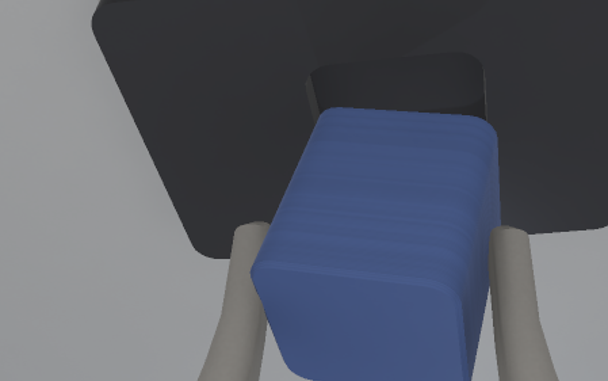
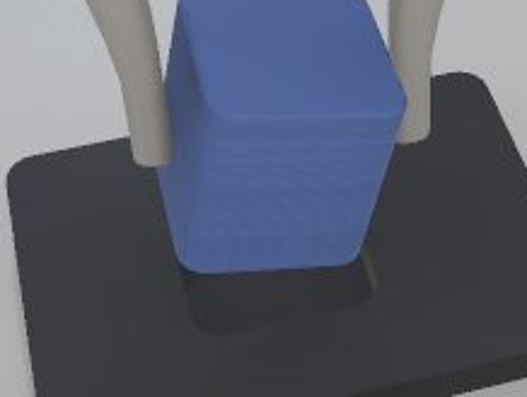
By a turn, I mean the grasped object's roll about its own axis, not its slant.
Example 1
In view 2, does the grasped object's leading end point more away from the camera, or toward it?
Away
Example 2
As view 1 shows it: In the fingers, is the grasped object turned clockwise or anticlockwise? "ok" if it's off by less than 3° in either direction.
Anticlockwise
